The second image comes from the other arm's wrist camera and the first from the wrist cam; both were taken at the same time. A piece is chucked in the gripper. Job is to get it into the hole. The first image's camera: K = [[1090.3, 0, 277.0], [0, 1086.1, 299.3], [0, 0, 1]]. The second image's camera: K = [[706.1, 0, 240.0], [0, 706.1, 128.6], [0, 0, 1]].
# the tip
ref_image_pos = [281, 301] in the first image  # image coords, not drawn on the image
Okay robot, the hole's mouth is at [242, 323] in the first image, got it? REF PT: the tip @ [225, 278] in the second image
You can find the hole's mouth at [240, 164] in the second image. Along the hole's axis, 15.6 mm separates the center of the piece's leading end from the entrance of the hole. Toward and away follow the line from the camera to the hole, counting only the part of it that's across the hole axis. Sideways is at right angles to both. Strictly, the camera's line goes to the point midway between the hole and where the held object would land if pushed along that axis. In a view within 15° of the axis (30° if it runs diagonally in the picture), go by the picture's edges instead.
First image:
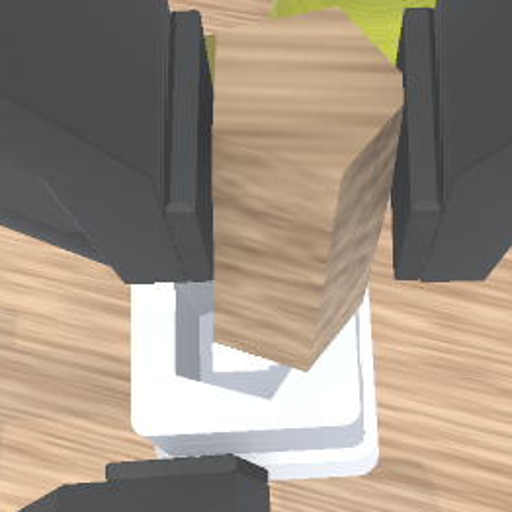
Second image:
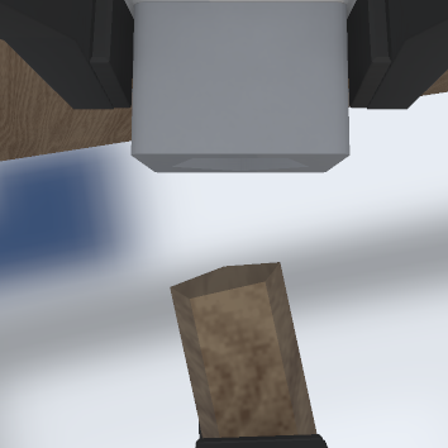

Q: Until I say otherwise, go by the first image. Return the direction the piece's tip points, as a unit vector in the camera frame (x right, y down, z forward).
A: [-0.05, 0.47, 0.88]
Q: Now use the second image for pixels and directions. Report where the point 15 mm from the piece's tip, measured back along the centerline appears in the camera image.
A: [248, 381]
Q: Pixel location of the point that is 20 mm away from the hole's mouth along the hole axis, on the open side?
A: [240, 316]
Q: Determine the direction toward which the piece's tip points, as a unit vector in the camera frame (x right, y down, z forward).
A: [-0.21, -0.98, -0.02]
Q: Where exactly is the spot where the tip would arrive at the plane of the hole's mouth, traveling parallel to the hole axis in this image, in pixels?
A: [226, 168]
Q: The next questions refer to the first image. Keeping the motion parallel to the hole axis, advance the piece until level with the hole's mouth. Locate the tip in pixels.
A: [294, 336]
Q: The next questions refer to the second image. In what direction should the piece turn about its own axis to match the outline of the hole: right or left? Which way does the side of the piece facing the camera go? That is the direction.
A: left
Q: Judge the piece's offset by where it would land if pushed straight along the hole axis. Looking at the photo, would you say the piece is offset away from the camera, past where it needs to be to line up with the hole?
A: Yes
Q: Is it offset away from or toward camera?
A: Away
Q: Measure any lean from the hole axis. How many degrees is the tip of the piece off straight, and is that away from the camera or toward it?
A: 9°, toward the camera
